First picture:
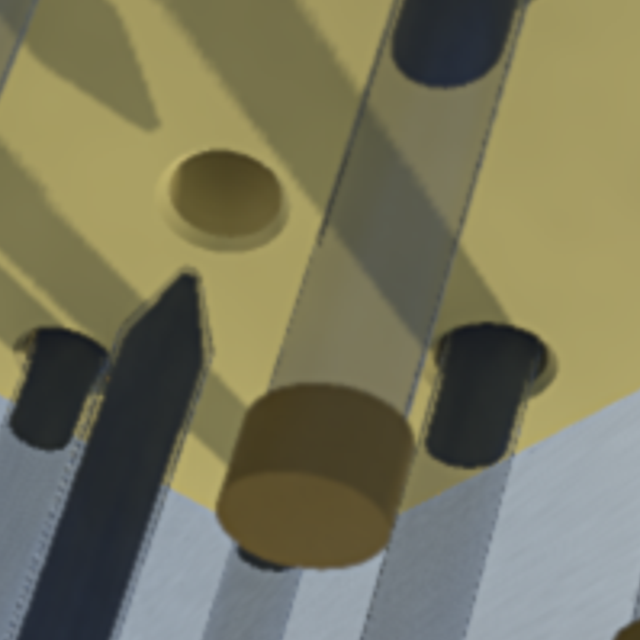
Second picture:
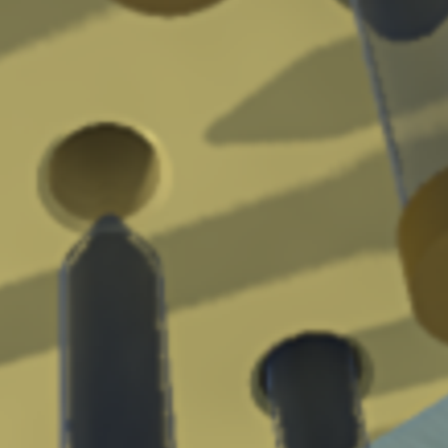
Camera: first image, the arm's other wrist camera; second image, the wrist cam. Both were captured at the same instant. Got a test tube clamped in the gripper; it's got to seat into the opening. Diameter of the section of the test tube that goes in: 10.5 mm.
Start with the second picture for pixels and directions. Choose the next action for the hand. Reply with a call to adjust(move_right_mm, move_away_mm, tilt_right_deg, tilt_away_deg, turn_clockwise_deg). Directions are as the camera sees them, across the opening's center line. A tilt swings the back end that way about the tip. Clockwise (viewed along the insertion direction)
adjust(-0.4, 0.7, 0, 0, 0)
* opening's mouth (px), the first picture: (221, 203)
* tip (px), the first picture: (189, 274)
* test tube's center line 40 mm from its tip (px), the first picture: (79, 593)
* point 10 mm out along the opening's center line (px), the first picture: (196, 276)
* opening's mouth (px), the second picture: (104, 179)
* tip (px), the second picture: (109, 224)
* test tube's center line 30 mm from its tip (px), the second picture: (116, 402)
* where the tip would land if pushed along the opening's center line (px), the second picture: (107, 173)
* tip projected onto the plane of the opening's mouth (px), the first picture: (214, 201)
